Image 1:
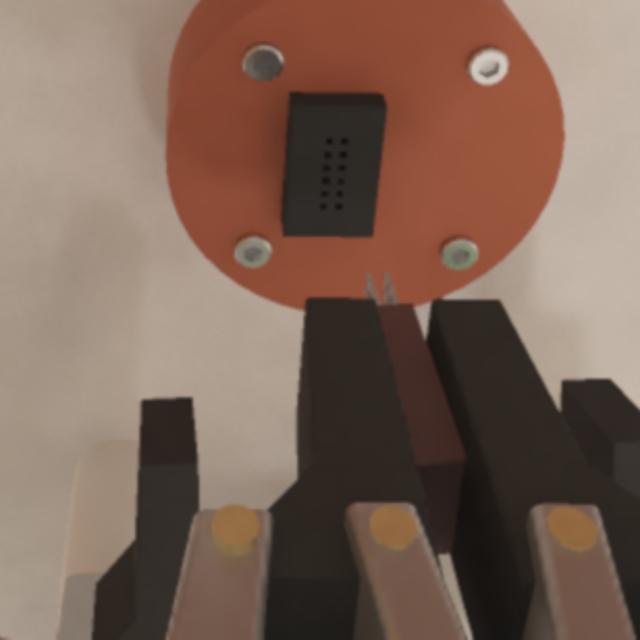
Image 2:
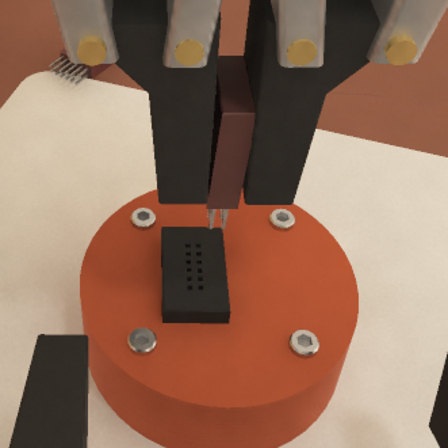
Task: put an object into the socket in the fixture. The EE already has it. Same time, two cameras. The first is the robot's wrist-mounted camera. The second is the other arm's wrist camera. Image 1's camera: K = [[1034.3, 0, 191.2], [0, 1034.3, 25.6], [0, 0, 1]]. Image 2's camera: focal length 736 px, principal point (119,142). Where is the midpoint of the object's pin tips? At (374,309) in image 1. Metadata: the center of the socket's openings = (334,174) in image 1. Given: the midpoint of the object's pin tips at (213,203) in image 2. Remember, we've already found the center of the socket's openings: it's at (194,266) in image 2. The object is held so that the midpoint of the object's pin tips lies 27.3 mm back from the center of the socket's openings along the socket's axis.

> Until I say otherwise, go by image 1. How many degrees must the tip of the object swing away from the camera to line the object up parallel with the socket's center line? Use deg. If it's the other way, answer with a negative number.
3

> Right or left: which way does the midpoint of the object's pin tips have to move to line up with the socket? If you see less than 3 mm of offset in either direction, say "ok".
ok

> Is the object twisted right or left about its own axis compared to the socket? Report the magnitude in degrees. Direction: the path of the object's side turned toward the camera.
Left, 3°

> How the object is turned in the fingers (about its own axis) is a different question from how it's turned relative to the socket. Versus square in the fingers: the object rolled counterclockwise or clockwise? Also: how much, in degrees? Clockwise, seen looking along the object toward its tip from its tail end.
Counterclockwise, 2°

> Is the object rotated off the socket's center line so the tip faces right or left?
Left

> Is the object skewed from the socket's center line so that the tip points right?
No

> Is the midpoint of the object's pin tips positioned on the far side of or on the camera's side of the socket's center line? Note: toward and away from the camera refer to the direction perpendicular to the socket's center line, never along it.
Far side

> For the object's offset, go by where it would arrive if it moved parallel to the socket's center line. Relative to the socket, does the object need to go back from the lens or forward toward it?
Forward toward the lens, 5.6 mm.

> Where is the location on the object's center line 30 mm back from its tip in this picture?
(427,488)

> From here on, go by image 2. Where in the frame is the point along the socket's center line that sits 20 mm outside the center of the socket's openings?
(198,209)

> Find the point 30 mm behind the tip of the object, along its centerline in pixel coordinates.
(231,96)

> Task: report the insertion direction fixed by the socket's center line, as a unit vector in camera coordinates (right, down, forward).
[0.02, 0.74, 0.67]

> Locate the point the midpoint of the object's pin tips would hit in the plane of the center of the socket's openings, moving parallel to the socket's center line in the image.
(206,283)

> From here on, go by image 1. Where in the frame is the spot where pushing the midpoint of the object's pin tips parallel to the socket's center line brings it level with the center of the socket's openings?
(347,200)

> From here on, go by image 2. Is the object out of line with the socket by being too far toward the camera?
Yes

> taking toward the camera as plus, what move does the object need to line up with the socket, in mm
-4.7 mm
